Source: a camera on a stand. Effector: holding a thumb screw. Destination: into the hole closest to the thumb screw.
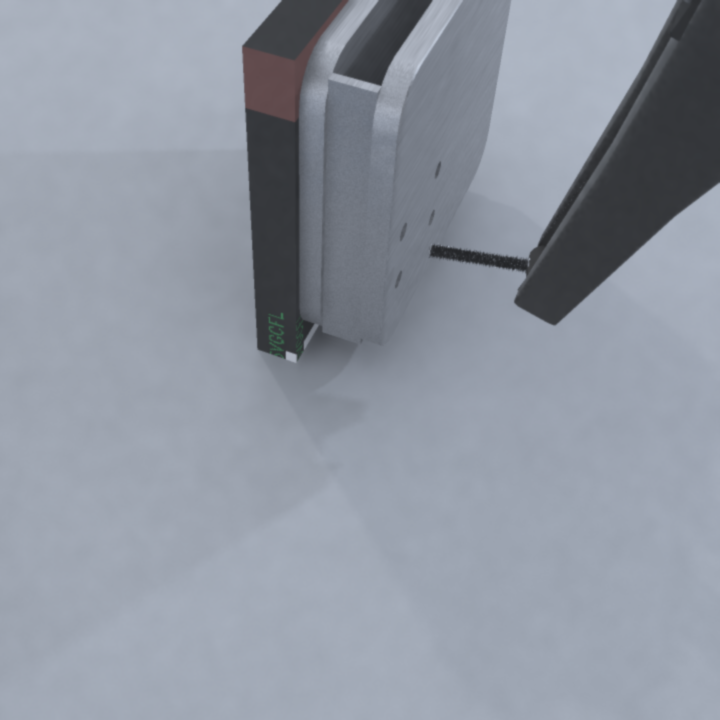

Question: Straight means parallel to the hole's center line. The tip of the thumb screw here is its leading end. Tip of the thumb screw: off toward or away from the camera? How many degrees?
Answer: Toward, 8°
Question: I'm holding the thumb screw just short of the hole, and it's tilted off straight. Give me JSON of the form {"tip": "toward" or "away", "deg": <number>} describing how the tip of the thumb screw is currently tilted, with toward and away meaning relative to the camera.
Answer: {"tip": "toward", "deg": 8}
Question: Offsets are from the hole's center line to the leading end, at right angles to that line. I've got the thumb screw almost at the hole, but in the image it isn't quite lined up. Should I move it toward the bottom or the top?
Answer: top
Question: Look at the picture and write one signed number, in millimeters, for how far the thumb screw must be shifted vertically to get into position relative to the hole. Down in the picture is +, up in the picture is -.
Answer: -2.8 mm
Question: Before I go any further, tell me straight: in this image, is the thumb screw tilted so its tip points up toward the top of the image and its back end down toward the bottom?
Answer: No
